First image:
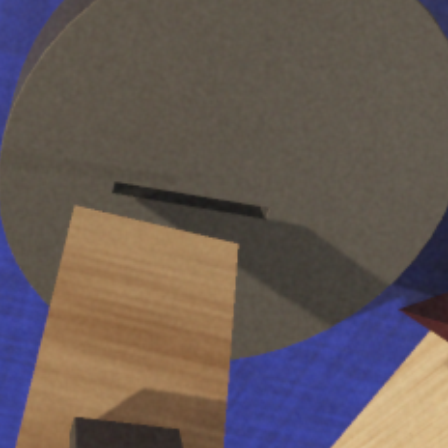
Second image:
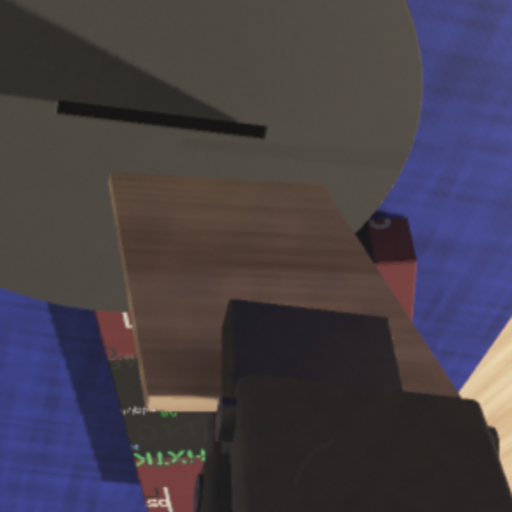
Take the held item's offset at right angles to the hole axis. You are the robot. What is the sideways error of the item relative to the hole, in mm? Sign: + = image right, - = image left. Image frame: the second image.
+11.5 mm

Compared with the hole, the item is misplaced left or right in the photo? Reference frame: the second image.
Right

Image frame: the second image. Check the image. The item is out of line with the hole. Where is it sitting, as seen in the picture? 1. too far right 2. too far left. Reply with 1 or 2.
1

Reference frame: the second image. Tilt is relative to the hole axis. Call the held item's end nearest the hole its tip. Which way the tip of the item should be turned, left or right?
It should be turned to the right.

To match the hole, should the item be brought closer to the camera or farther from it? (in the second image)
Closer

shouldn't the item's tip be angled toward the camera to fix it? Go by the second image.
yes

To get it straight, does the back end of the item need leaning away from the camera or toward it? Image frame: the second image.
Away from the camera
